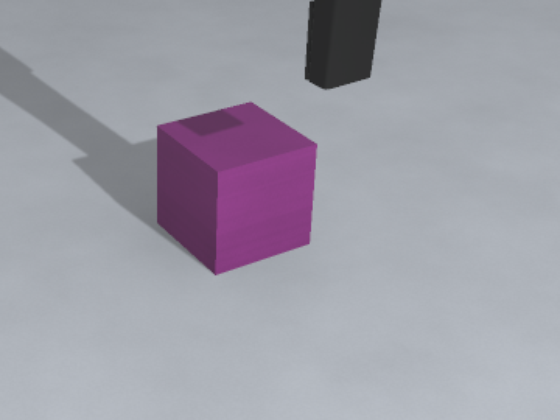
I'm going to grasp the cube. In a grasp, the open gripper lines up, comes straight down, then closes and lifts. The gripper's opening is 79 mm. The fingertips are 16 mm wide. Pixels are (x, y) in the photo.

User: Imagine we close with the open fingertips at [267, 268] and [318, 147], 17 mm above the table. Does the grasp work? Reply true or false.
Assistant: false
